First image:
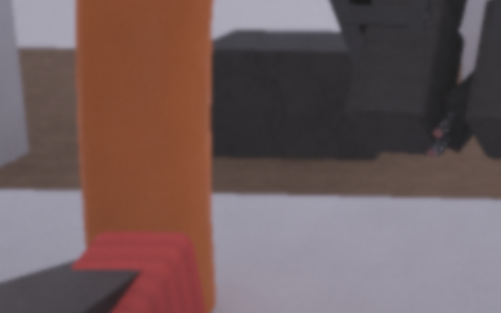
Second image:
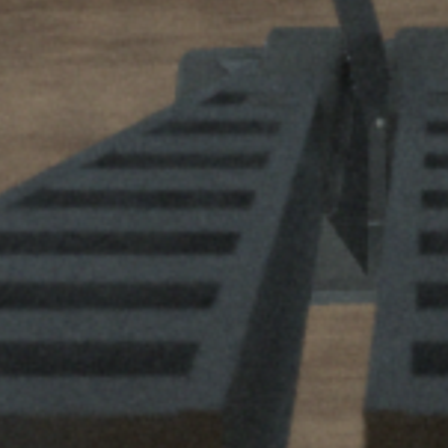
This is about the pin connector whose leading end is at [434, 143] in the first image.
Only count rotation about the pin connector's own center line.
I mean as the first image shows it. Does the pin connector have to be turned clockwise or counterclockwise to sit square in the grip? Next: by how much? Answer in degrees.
18.4 degrees counterclockwise
